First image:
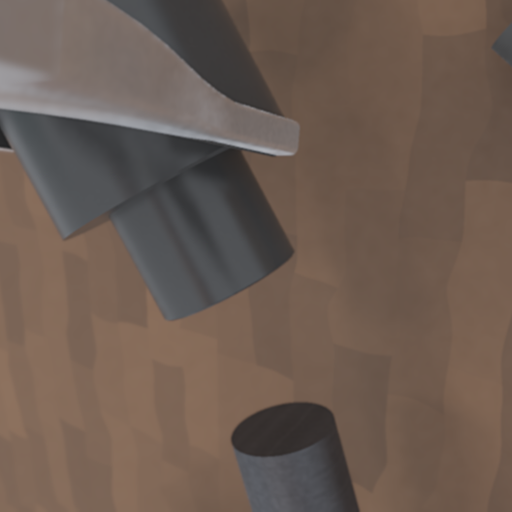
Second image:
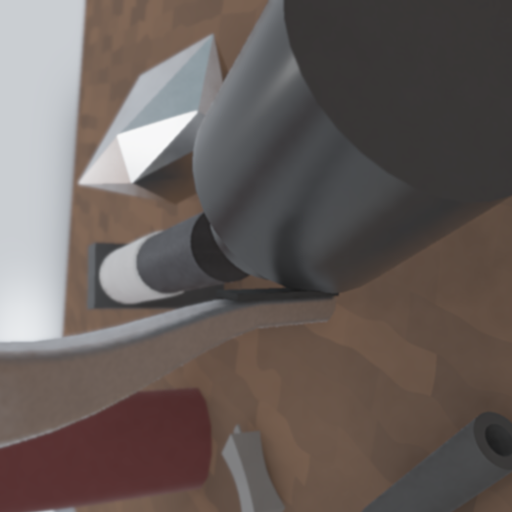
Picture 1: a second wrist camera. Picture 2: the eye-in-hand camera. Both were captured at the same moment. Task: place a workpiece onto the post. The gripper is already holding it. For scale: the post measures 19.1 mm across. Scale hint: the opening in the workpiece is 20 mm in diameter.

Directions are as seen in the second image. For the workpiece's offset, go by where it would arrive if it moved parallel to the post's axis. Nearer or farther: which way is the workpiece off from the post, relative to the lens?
Nearer

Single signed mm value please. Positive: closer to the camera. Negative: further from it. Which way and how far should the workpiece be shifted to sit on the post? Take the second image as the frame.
-2

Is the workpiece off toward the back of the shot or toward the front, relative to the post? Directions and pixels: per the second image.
Toward the front

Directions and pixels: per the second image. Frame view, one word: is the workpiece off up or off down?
up

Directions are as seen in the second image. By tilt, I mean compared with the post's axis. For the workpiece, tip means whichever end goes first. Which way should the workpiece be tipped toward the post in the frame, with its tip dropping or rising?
rising

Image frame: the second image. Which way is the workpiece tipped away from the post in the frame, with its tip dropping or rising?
dropping
